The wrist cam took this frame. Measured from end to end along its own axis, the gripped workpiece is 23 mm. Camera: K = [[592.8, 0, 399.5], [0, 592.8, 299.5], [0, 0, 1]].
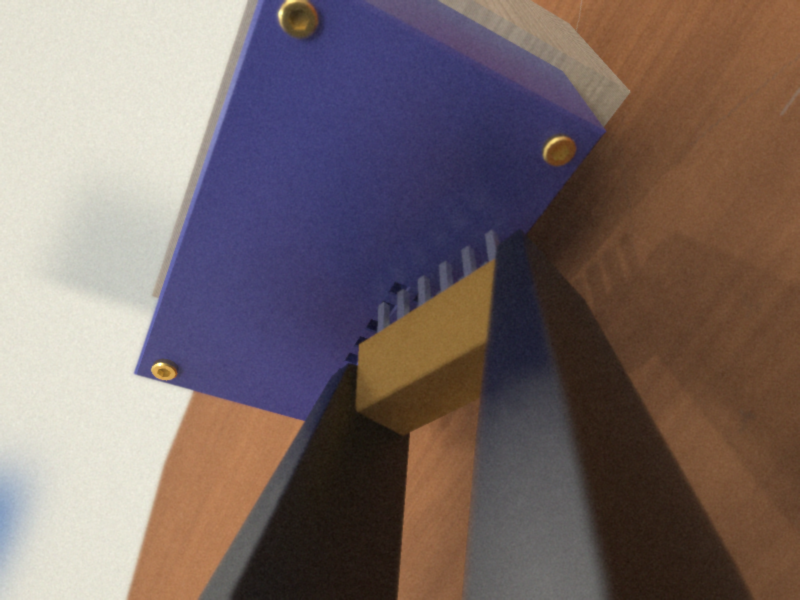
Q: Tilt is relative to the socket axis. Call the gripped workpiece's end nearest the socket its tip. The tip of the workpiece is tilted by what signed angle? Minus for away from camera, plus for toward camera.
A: +7°

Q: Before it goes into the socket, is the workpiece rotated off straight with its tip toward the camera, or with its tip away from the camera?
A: It's rotated with its tip toward the camera.

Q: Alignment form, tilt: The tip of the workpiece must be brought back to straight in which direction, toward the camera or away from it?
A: The tip must be brought back 7° away from the camera.

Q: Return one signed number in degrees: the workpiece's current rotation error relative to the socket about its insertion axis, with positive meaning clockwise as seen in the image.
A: 18

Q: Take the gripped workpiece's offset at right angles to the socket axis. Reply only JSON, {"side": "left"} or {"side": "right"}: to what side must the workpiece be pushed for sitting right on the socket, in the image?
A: {"side": "left"}

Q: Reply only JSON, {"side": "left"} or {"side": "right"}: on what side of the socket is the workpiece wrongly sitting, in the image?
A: {"side": "right"}

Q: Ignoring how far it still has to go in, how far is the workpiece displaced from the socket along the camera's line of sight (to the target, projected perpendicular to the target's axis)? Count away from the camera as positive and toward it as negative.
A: -15.3 mm

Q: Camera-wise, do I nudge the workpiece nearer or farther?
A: farther

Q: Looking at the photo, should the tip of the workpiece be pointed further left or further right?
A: It should be pointed further left.

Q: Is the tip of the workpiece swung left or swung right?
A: It's swung right.
